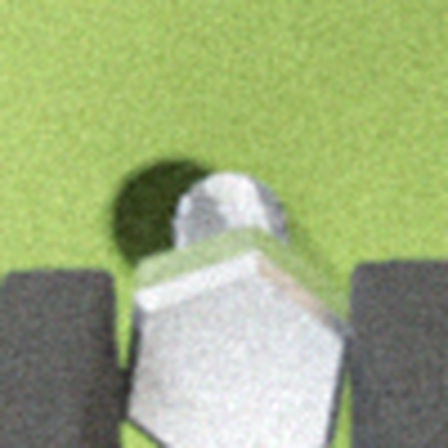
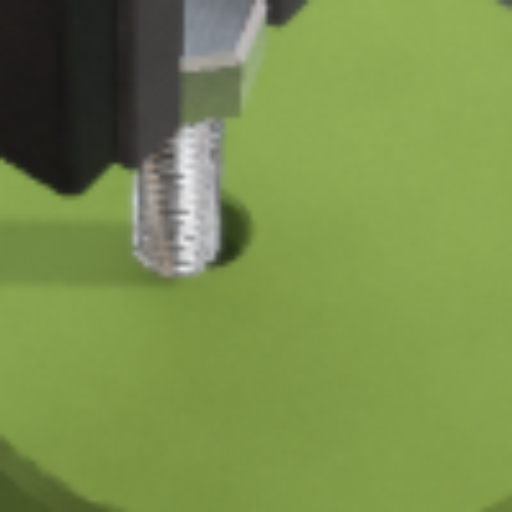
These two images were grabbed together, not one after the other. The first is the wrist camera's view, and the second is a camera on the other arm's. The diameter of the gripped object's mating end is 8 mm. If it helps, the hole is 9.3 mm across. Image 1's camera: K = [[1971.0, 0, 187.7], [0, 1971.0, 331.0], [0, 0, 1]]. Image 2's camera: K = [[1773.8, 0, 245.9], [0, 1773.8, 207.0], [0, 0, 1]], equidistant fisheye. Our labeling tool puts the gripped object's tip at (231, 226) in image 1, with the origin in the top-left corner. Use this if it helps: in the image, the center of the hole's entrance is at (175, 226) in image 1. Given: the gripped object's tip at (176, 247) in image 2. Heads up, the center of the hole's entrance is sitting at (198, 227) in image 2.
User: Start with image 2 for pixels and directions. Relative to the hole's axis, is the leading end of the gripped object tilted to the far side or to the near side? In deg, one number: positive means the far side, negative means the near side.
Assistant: 0.3
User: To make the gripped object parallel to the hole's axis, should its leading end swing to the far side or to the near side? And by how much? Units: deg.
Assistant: near side, 0.3°
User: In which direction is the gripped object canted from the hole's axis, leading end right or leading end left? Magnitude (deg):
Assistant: left, 0.6°
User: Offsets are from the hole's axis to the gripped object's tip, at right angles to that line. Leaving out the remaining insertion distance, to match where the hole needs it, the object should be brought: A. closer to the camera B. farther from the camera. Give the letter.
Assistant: B
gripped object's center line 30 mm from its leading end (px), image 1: (234, 369)
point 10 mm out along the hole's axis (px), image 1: (172, 268)
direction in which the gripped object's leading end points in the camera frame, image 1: [0.01, -0.32, 0.95]
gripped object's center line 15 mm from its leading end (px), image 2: (178, 142)
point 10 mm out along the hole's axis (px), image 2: (200, 159)
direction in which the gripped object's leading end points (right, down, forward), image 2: [-0.05, 0.63, 0.77]
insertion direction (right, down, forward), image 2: [-0.04, 0.64, 0.77]
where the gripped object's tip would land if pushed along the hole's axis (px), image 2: (176, 255)
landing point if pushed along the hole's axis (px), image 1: (231, 221)
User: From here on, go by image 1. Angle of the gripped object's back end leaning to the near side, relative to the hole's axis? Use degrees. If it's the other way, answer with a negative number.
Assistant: 0.6
